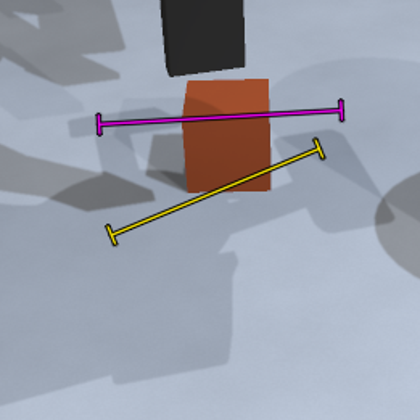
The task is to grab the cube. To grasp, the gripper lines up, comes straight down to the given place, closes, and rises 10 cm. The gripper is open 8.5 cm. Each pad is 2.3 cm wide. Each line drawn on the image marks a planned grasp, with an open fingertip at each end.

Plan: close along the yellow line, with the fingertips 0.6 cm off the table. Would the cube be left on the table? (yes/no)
yes
